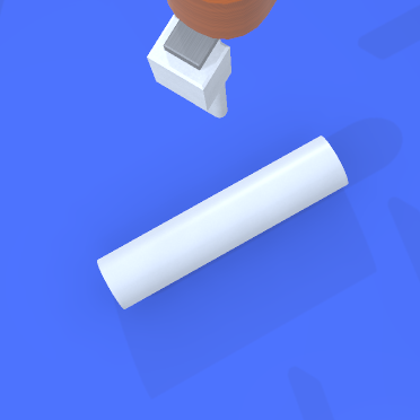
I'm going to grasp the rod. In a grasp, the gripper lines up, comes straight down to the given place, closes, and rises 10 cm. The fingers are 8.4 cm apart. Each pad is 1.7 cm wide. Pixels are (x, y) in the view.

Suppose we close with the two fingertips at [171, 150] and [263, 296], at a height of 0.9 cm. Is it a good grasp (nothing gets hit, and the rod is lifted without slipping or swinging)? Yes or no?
Yes
